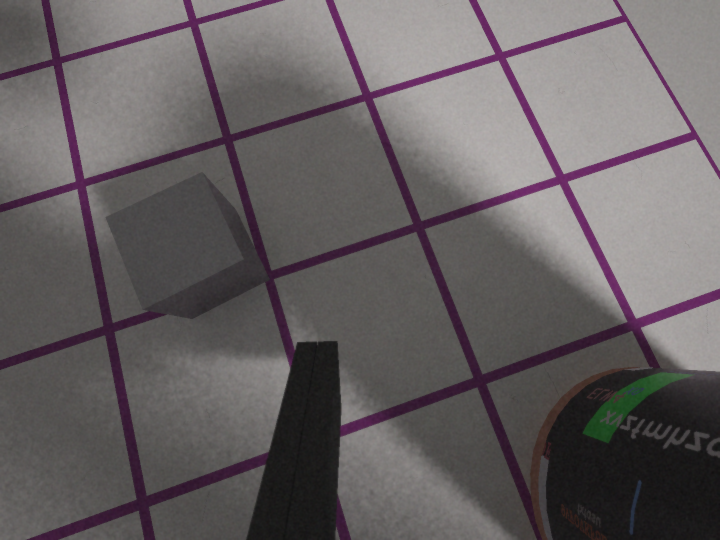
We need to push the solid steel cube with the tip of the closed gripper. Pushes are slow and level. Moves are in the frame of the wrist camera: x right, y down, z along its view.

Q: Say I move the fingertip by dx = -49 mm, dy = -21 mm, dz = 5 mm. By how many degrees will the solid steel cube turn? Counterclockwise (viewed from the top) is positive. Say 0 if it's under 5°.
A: -42

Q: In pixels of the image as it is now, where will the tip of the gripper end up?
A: [126, 286]
